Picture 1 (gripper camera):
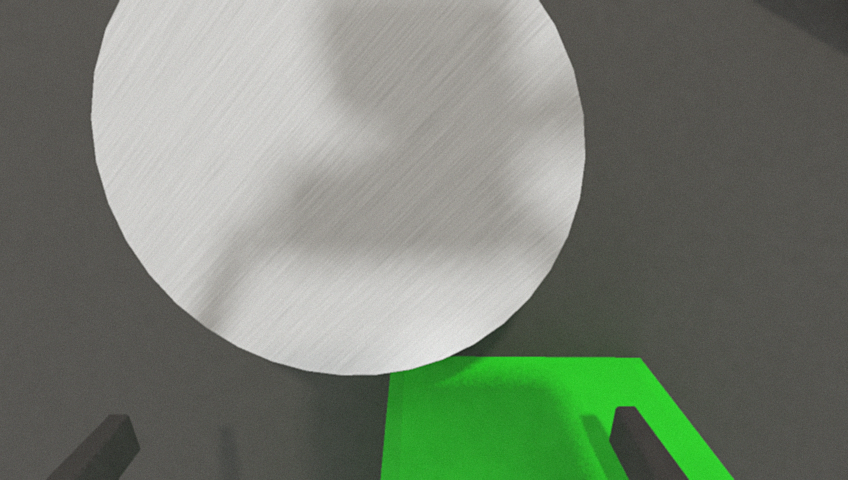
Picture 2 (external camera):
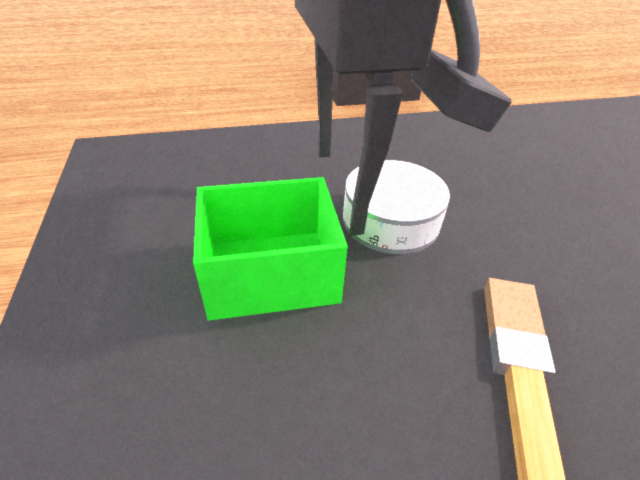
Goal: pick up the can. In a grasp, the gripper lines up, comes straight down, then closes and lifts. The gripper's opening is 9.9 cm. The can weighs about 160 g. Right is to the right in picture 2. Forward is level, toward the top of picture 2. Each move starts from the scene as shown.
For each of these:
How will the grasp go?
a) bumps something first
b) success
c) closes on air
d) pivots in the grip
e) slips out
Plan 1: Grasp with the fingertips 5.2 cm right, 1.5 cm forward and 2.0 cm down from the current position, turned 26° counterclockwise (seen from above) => b
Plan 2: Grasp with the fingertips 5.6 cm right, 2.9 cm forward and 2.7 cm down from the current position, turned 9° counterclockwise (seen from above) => a
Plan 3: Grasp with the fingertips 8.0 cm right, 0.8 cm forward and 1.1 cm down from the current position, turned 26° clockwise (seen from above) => e
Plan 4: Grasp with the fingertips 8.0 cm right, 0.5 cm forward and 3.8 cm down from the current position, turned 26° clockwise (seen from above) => e
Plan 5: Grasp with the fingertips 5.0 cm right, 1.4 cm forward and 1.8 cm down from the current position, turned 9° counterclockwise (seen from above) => b
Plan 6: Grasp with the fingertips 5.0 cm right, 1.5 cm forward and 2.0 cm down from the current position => b
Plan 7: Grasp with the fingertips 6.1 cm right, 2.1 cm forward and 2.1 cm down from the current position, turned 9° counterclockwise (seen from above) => b
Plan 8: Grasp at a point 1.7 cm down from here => c
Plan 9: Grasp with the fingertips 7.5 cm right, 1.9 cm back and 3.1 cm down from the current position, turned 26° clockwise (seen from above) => a
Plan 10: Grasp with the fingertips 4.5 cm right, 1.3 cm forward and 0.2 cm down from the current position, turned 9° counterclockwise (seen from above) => c
